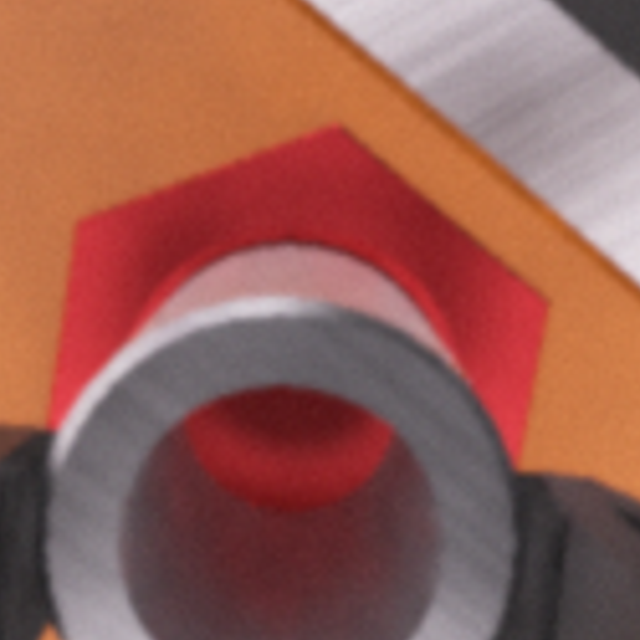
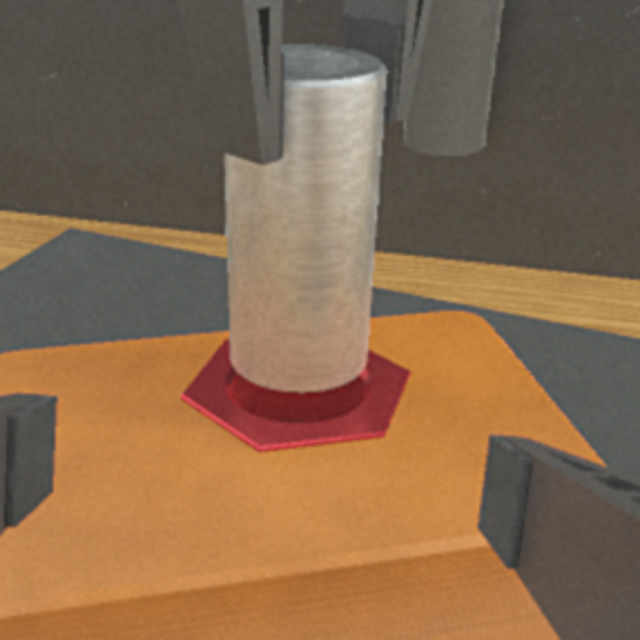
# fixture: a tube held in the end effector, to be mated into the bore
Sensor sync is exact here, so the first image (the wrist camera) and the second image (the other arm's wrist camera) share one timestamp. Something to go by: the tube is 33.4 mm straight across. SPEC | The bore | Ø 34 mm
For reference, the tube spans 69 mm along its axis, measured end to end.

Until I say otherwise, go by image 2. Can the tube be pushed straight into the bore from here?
Yes. It's lined up and straight, so guide it straight in.
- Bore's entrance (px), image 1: [292, 397]
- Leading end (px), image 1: [289, 408]
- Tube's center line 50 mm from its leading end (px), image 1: [284, 496]
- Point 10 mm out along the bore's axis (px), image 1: [290, 410]
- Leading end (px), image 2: [298, 355]
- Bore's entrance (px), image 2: [298, 381]
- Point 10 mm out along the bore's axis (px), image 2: [299, 347]
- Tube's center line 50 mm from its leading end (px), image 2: [302, 153]
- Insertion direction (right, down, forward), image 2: [-0.02, 0.82, 0.58]
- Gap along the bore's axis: 0.0078 m
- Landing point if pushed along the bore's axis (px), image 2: [298, 382]
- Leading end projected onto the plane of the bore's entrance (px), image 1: [290, 398]
